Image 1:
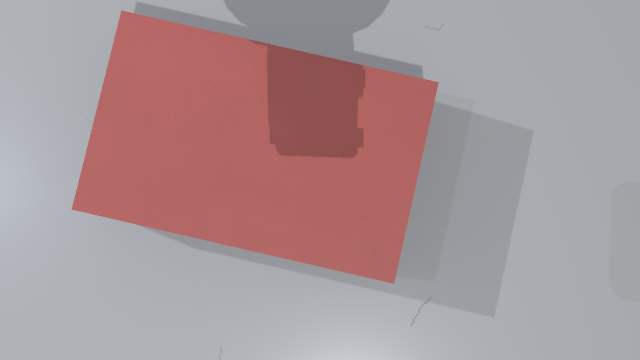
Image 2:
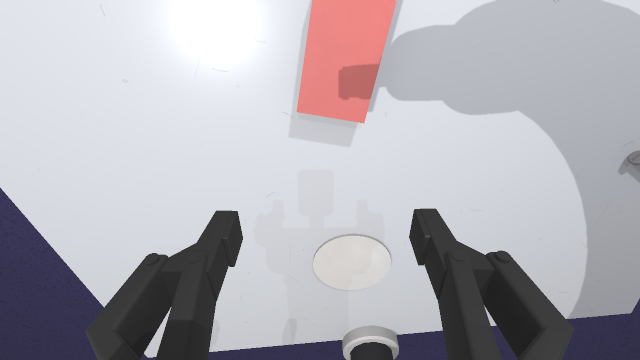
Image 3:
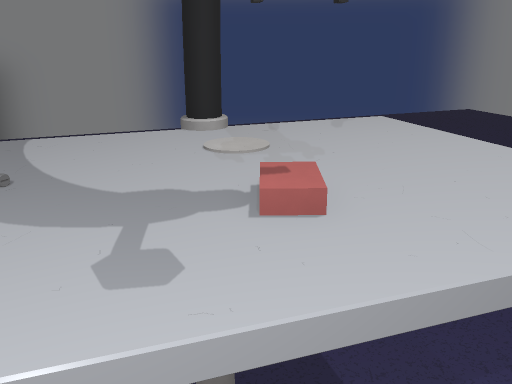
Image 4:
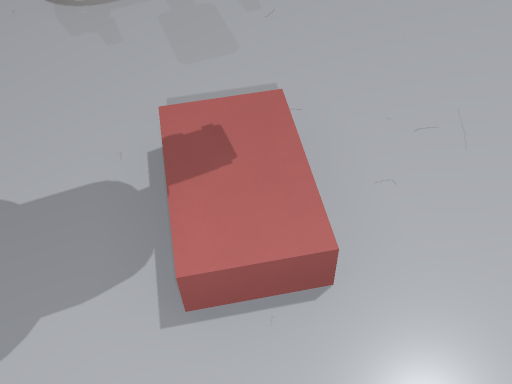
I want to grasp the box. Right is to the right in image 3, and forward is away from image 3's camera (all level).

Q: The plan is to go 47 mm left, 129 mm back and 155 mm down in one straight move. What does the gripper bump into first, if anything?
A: Nothing
